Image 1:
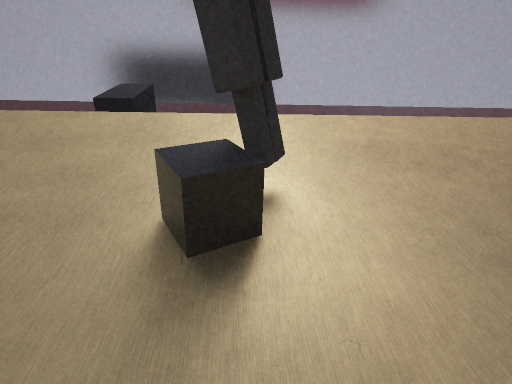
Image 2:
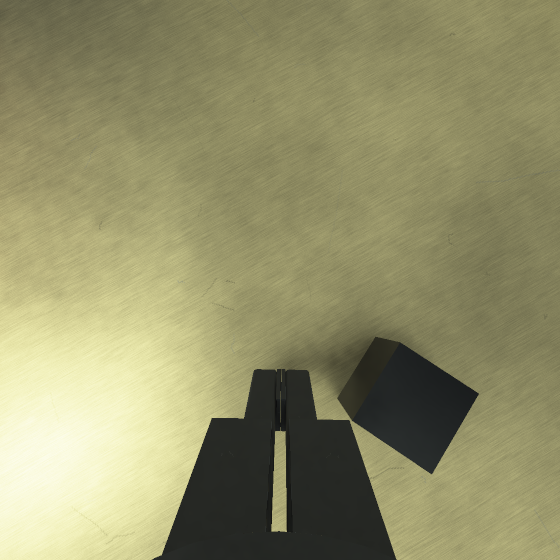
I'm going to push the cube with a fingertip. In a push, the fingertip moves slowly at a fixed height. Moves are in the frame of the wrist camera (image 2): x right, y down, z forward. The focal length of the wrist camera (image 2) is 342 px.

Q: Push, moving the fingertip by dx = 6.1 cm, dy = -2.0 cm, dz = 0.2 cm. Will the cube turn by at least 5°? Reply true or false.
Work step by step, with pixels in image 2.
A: The push goes from [281, 382] to [396, 343].
In image 2, it goes mostly right.
The center of mass is at [399, 396].
The push's line passes above the center of mass.
Pushing right, above the center of mass, turns it clockwise.
Answer: true

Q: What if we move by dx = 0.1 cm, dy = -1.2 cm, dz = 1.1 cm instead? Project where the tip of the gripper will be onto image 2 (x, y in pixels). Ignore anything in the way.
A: [282, 355]

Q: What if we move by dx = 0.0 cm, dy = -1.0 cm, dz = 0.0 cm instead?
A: [281, 363]

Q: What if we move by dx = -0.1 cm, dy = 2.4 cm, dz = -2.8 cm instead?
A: [278, 455]
